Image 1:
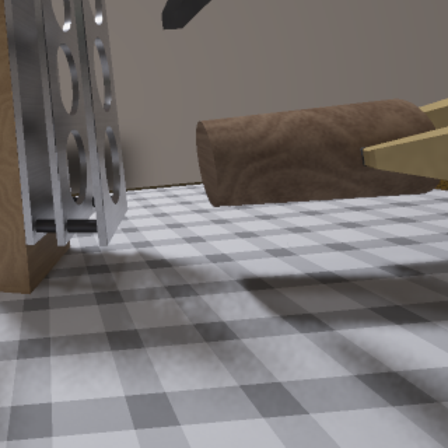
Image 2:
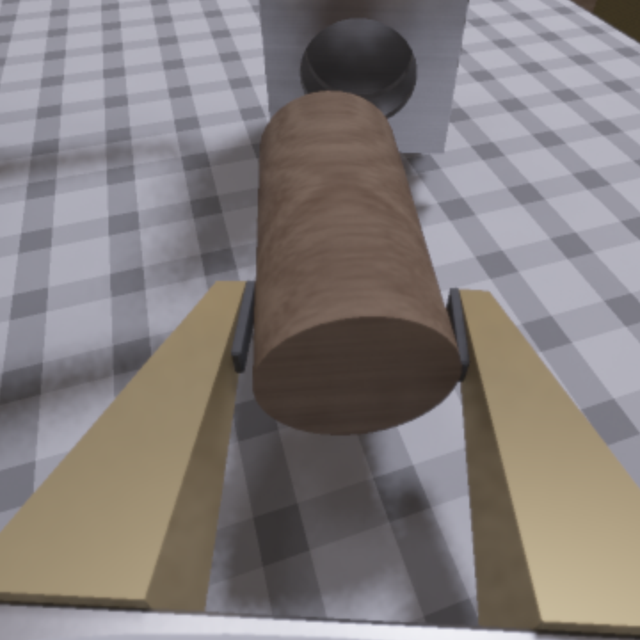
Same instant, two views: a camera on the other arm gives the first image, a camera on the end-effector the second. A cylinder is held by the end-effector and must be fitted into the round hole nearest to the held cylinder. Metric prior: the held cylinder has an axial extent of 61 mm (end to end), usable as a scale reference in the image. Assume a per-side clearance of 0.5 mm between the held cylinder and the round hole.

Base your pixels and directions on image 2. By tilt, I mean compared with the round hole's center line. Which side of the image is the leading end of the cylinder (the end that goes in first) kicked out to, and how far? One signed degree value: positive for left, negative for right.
7°
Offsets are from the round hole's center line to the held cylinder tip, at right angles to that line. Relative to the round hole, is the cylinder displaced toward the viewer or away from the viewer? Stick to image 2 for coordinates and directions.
Away from the viewer
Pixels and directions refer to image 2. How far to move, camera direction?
1.0 mm toward the camera.
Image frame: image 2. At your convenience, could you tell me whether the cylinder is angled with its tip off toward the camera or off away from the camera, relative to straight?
Away
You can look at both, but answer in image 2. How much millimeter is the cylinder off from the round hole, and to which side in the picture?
6.4 mm to the left
